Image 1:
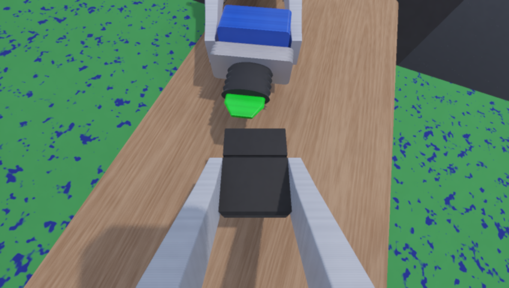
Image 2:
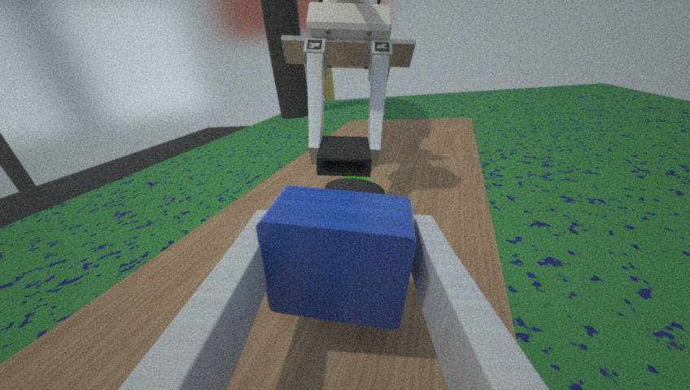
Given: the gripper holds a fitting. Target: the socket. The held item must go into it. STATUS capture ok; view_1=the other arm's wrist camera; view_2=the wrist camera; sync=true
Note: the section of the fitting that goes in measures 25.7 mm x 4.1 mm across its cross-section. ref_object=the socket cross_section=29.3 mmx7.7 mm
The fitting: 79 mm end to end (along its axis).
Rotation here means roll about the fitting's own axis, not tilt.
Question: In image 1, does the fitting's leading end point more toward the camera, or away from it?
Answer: toward
